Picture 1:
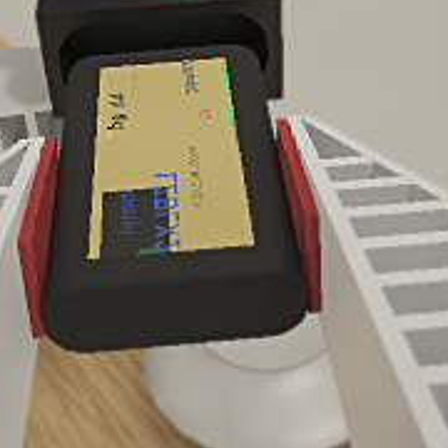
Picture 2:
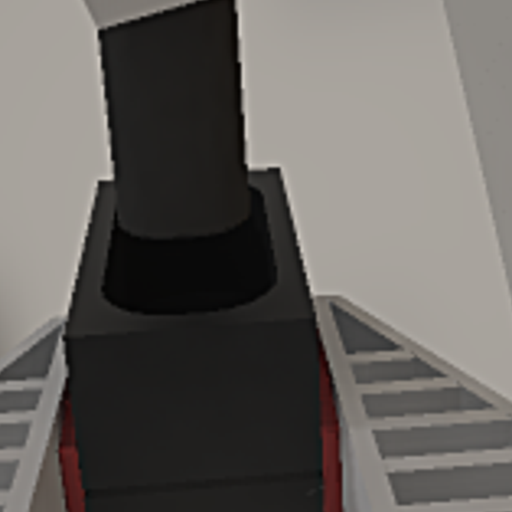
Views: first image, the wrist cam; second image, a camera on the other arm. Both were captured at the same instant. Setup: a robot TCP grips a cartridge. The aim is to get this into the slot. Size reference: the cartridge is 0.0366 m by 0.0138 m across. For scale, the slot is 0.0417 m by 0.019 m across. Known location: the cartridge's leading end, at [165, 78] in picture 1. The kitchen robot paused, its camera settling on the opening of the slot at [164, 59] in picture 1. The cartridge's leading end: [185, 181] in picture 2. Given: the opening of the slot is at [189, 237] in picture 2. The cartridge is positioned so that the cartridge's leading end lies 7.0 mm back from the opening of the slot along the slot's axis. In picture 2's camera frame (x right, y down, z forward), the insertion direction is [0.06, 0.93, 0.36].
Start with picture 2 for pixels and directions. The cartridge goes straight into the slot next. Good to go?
Yes. It's lined up and straight, so slide it straight in.
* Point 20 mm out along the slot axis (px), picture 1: [167, 119]
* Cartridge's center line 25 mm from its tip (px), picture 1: [169, 162]
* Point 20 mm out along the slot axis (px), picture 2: [175, 70]
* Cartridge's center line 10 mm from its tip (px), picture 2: [177, 96]
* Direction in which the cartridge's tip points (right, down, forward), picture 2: [0.06, 0.93, 0.36]
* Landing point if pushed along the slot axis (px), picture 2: [189, 237]
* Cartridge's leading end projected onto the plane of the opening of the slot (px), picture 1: [164, 59]
